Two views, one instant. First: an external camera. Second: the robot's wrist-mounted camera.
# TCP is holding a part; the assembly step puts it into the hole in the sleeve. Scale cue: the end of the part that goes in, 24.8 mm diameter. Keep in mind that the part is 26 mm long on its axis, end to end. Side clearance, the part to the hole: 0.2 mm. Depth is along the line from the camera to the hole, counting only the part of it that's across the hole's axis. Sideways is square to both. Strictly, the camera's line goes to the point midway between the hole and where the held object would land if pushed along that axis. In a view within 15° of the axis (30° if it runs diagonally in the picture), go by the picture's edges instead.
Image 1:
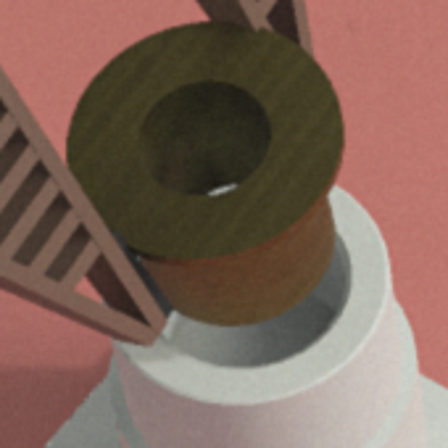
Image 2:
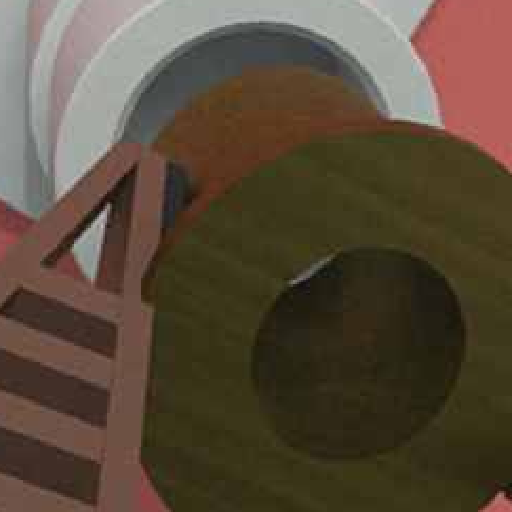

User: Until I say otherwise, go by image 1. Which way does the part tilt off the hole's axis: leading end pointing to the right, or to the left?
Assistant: Right

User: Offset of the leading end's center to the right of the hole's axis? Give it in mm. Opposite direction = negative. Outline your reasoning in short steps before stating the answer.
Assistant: Leading end at [238, 240], hole at [245, 280]
Gap along the axis ≈ 9.3 mm
Pushed straight in, it lands at [245, 280]
Its miss has a component of 0.0 px to the left
Scale that way ≈ 7.85 px/mm
Offset = 0.0 / 7.85 = 0.0 mm
=> 0.0

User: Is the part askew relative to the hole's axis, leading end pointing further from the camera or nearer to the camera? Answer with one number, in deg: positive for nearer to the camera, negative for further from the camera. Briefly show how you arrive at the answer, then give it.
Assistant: If it were straight, the part would be seen about 34° from end-on
It's seen about 30° from end-on
Its rear end leans 34 - 30 = 4° nearer to the camera, so its leading end points further from the camera
=> -4

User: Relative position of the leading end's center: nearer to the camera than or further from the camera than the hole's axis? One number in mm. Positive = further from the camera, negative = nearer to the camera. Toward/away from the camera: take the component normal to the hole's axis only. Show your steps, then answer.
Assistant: Image 1: leading end at [238, 240], hole at [245, 280]
Image 2: leading end at [271, 203], hole at [254, 164]
Let g be the gap along the axis, d the offset away from image 1's camera, and s the offset to the right in image 1
s ≈ 0.0 mm
In image 1 it looks 5.2 mm out along the axis: 0.55 g + 0.83 d = 5.2
In image 2 it looks 0.0 mm across the axis (right is positive): -0.98 d + 0.18 s = 0.0
Solving: g = 9.5 mm, d = 0.0 mm
=> 0.0
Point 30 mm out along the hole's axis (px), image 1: [220, 146]
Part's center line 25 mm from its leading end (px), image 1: [205, 140]
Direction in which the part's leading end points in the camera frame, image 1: [0.01, 0.49, 0.87]
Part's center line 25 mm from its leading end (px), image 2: [357, 350]
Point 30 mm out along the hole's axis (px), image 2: [317, 309]
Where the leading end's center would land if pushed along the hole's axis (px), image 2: [254, 165]

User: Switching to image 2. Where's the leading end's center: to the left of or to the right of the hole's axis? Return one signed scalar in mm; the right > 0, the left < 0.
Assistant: 0.0
